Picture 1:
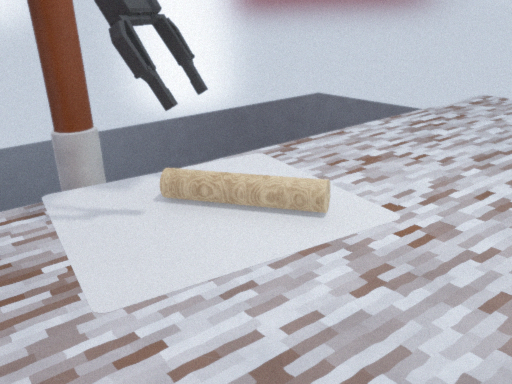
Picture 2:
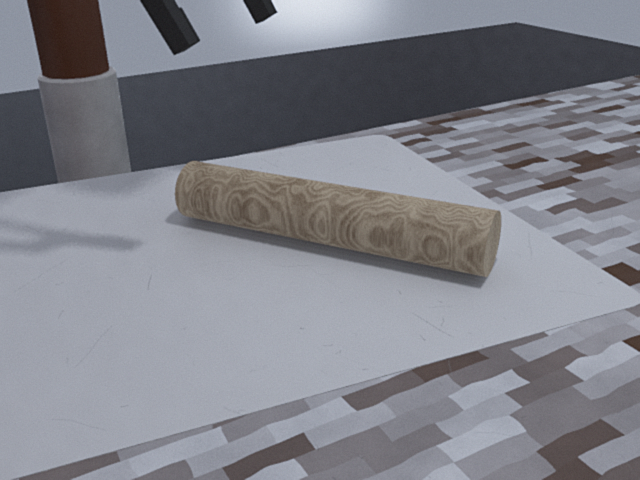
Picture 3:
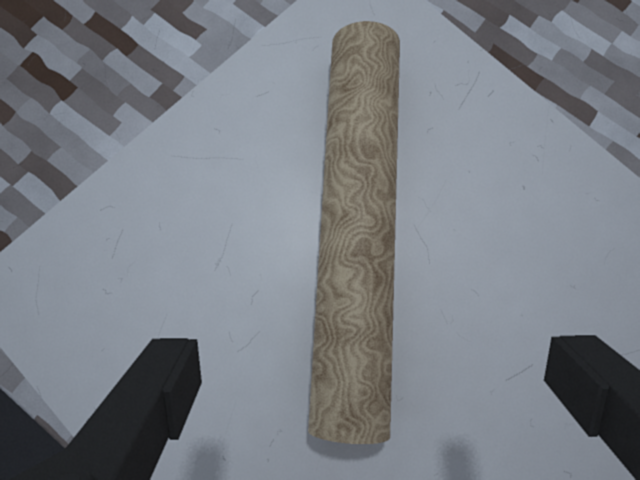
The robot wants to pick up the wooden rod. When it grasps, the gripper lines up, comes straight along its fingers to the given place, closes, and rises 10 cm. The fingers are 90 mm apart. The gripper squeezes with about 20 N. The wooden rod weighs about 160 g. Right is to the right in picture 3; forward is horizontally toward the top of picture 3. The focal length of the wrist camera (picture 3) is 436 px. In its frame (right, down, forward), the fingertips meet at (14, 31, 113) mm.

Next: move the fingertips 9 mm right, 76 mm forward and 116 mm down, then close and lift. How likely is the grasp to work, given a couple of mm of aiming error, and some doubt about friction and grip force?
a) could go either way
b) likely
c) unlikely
b

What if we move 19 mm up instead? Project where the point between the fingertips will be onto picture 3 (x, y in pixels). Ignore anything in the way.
(383, 364)

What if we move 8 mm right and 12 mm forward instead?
(403, 310)
